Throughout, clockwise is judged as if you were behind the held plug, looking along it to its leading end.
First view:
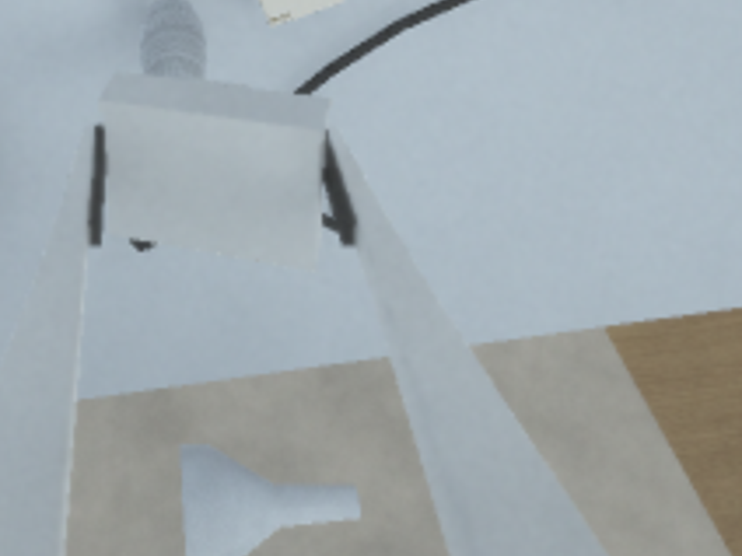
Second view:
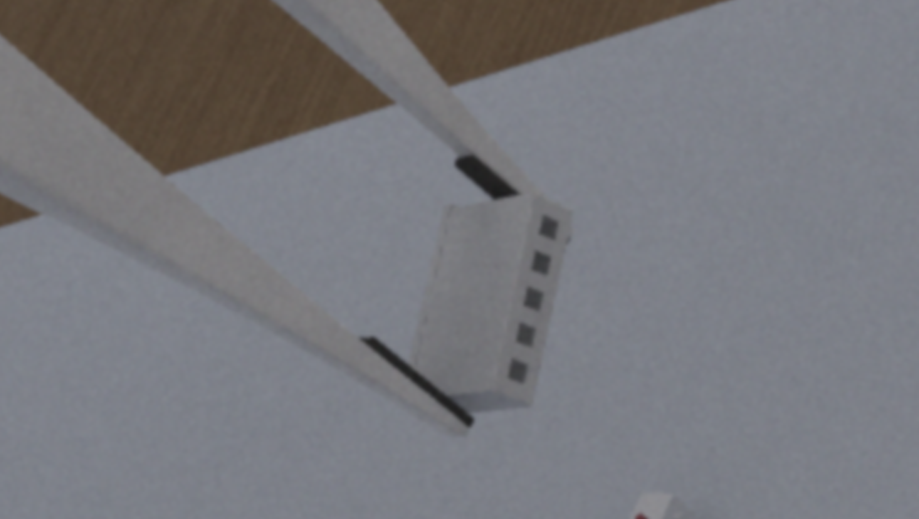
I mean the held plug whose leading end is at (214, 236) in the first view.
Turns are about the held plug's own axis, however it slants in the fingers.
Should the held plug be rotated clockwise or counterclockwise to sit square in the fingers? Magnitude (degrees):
counterclockwise, 16°
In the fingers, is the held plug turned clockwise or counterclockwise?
clockwise
